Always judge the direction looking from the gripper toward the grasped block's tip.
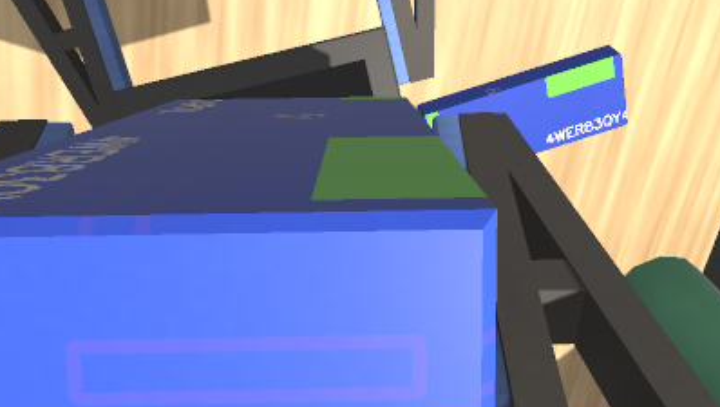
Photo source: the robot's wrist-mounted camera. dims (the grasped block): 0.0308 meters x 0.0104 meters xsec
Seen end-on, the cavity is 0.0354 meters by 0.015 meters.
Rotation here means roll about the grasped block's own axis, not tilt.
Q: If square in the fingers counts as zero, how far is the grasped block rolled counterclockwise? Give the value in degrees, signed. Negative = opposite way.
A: 0
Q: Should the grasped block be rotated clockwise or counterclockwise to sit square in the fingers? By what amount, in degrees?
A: 0°
